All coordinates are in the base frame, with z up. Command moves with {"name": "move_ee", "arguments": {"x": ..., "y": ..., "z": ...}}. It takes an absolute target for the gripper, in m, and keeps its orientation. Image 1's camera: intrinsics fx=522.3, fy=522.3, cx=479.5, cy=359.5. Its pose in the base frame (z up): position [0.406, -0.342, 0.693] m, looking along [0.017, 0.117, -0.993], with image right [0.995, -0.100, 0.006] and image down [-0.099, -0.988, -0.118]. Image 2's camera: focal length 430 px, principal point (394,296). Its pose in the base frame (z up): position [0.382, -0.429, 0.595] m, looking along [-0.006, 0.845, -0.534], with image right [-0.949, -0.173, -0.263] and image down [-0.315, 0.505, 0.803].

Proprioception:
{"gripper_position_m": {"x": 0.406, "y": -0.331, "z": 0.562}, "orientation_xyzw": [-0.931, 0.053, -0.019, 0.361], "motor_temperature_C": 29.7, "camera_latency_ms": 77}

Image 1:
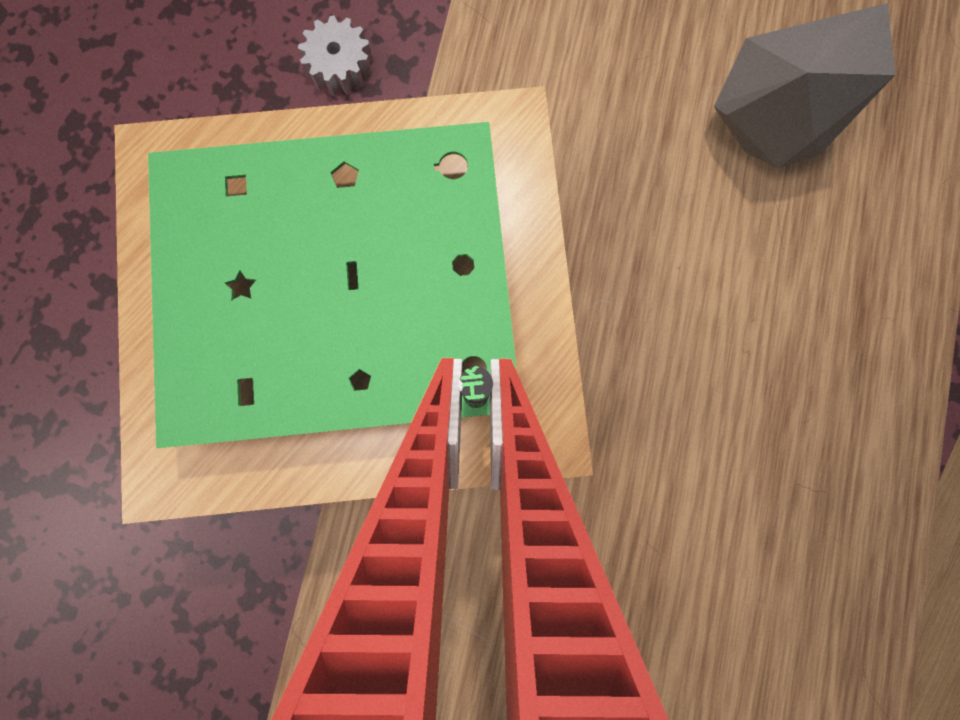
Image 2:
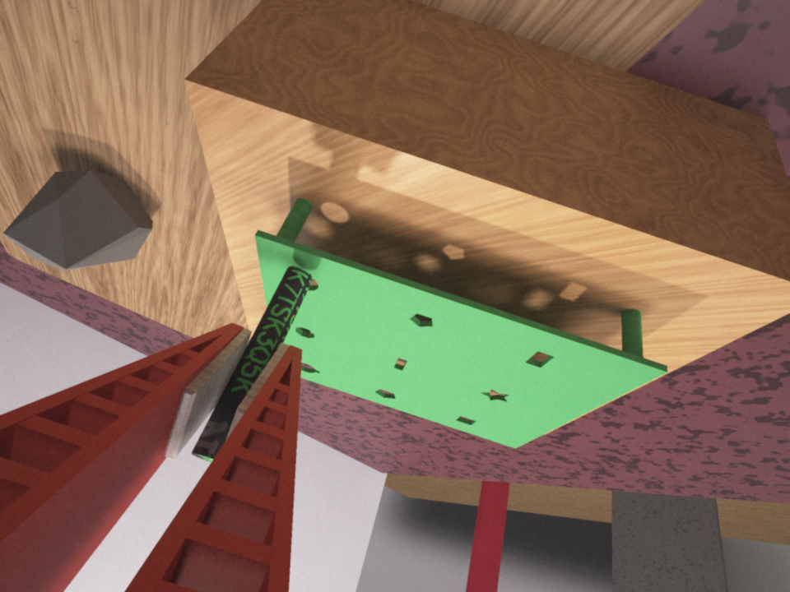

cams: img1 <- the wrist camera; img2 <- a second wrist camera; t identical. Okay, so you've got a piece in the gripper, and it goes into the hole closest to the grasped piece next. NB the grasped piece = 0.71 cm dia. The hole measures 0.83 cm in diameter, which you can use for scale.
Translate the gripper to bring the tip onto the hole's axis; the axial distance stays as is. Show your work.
Now at {"x": 0.406, "y": -0.331, "z": 0.562}
Move by {"x": 0.000, "y": 0.008, "z": 0.000}
x: 0.406 + 0.000 = 0.406
y: -0.331 + 0.008 = -0.323
z: 0.562 + 0.000 = 0.562
Answer: {"name": "move_ee", "arguments": {"x": 0.406, "y": -0.323, "z": 0.562}}
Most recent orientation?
[-0.931, 0.053, -0.019, 0.361]
